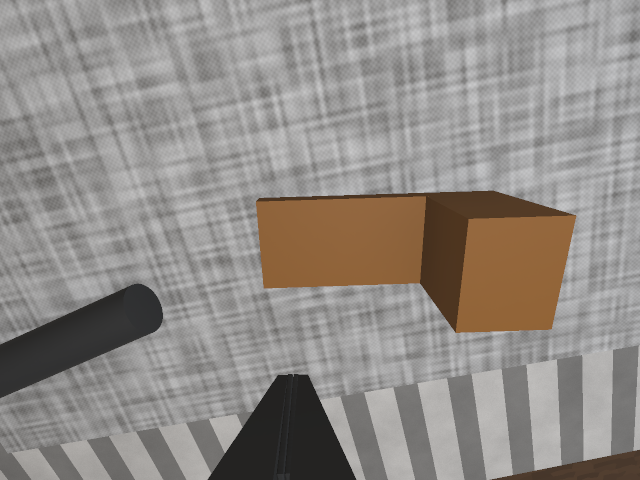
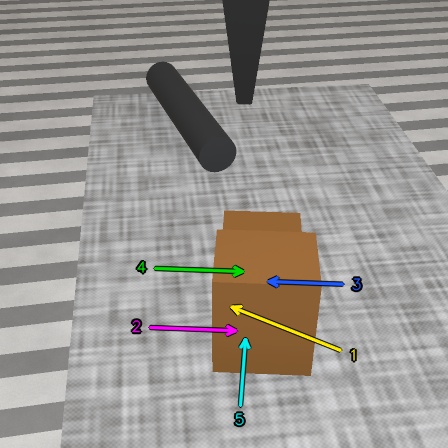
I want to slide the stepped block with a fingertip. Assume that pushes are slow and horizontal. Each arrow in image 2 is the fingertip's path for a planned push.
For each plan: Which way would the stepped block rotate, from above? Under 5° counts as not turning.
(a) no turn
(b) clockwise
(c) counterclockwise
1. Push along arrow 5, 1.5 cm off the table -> a
